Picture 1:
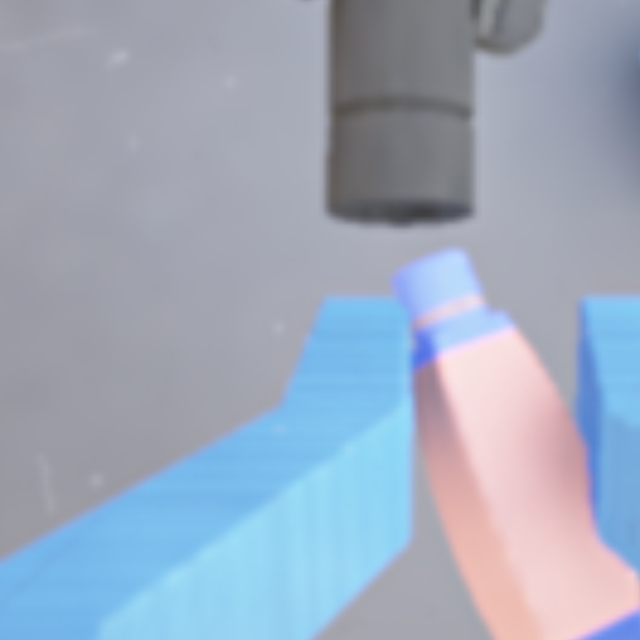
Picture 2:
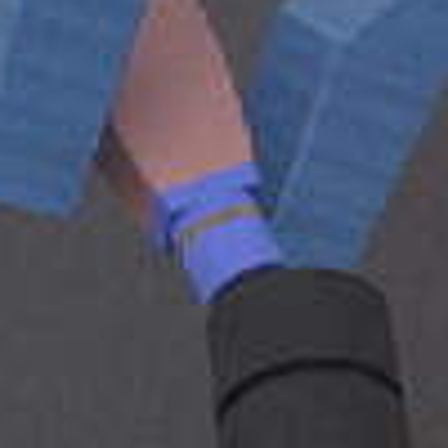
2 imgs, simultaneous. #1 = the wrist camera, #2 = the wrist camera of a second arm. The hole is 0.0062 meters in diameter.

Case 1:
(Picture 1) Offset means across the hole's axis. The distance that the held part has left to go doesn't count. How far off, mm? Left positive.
-2.0 mm
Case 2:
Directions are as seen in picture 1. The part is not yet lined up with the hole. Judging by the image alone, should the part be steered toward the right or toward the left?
Toward the left
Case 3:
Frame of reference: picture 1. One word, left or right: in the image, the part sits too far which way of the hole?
right
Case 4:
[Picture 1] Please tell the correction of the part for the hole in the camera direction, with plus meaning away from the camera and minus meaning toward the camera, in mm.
-2.3 mm
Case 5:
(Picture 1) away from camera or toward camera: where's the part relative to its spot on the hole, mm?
away from camera, 2.3 mm
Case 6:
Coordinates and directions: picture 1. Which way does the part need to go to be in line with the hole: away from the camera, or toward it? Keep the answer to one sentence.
It needs to go toward the camera.
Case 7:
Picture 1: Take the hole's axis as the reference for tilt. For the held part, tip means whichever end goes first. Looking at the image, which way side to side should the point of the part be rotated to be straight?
Right
